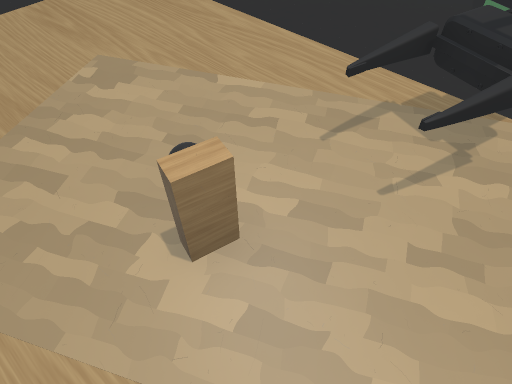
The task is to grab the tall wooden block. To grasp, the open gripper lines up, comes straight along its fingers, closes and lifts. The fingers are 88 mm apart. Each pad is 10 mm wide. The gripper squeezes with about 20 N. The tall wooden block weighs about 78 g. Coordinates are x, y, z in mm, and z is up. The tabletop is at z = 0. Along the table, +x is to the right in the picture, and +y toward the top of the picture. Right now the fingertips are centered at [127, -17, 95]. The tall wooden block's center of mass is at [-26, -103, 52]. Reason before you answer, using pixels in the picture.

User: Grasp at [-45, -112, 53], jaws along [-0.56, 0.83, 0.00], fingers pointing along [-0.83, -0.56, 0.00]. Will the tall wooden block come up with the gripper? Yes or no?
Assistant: Open fingertips: [156, 178] and [205, 250]
Their height above the table: 53 mm
Way in: clear.
The fingers overlap it by 45 mm from their tips.
Width at the pads: 26 mm
Once gripped, the pads press on it head-on.
Weight: about 78 g
Center of mass: [203, 204]
The pads can hold that.
Answer: Yes
